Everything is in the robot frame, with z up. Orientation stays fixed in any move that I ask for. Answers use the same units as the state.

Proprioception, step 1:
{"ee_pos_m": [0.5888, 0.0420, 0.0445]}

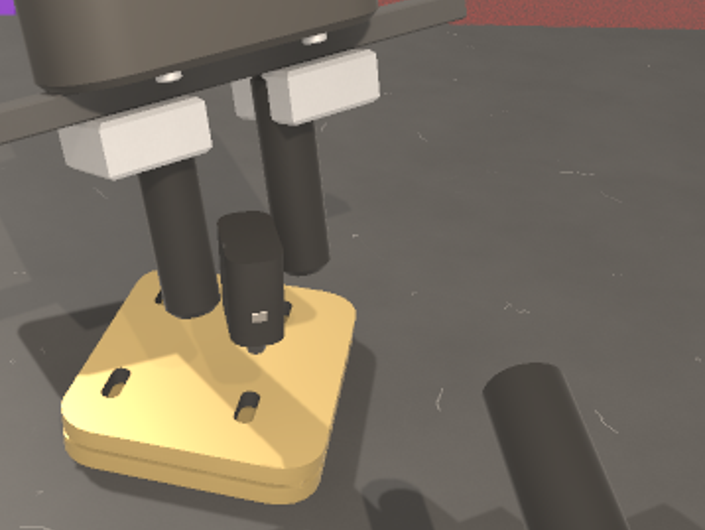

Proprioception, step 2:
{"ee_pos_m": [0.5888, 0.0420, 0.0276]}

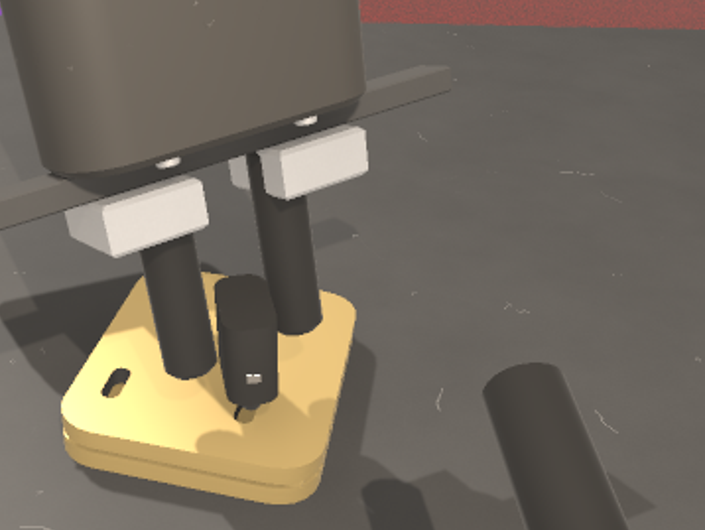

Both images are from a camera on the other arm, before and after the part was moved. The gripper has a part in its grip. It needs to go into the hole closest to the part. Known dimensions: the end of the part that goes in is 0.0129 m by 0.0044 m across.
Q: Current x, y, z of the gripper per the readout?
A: [0.5888, 0.0420, 0.0276]
